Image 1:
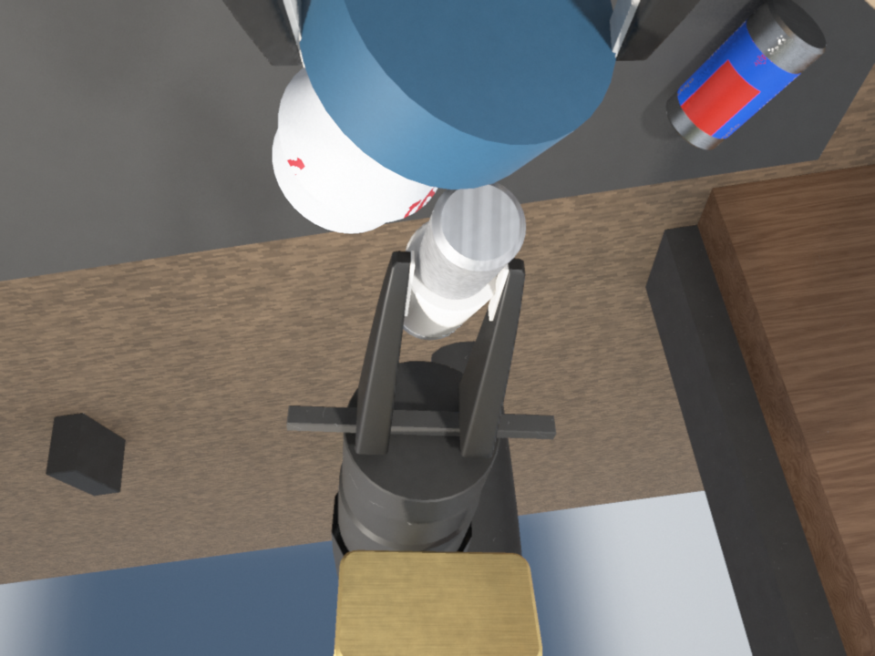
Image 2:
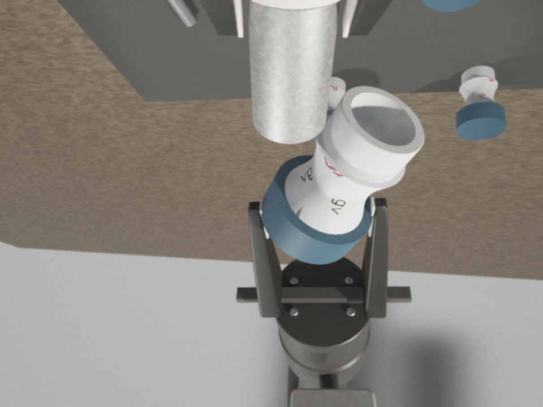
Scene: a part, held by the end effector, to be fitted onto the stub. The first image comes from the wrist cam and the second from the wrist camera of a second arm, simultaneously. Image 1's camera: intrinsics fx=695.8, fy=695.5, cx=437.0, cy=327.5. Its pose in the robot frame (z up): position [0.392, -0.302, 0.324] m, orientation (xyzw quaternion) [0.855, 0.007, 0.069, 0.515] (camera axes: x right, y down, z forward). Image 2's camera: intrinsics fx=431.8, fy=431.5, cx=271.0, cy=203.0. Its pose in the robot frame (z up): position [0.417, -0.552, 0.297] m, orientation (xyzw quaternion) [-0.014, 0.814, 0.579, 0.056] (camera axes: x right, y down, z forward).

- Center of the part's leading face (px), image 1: (342, 165)
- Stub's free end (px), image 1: (480, 222)
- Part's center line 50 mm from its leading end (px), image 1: (442, 46)
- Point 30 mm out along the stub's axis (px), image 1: (508, 177)
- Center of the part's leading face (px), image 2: (383, 118)
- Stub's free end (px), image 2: (288, 123)
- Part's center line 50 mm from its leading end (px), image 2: (322, 200)
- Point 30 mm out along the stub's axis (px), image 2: (286, 187)
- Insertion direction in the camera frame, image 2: [0.00, -0.64, -0.77]
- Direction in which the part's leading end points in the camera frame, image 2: [0.33, -0.55, -0.77]
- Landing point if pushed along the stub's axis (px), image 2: (387, 105)
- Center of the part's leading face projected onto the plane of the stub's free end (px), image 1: (343, 173)

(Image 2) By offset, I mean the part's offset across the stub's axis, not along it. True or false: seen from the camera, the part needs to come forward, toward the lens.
True

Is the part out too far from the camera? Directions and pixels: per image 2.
Yes

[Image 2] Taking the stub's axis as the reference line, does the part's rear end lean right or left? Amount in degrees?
Left, 20°

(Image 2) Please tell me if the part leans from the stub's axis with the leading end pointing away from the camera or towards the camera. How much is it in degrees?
0°

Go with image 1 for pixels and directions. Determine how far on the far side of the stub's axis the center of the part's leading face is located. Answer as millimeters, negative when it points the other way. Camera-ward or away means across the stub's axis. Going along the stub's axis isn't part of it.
2.5
